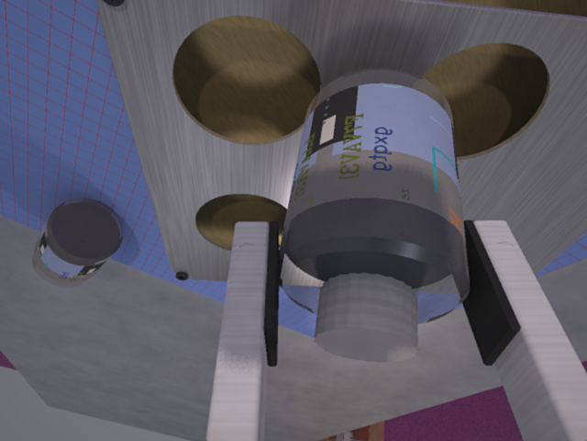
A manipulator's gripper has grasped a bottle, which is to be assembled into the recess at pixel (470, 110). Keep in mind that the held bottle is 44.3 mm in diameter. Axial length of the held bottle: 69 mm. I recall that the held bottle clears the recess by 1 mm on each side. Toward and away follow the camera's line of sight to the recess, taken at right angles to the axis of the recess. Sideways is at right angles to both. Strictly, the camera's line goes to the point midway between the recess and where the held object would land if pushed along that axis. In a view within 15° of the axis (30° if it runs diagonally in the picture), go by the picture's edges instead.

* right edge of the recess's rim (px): [549, 82]
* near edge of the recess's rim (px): [460, 51]
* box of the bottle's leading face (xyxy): [312, 70, 444, 169]
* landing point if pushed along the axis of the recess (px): [372, 106]
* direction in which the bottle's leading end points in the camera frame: [0.15, -0.82, 0.55]
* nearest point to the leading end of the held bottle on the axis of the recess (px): [479, 129]
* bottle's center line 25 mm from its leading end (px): [372, 188]
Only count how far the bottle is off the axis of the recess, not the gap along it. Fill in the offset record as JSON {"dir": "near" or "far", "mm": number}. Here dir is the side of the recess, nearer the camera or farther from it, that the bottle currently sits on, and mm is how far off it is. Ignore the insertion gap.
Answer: {"dir": "near", "mm": 15.7}
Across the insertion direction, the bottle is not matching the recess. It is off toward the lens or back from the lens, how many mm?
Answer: Toward the lens, 15.7 mm.
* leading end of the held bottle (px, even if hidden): [375, 126]
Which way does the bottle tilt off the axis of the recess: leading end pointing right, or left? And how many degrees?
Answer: right, 9°
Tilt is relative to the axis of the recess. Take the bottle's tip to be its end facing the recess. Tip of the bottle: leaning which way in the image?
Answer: Right
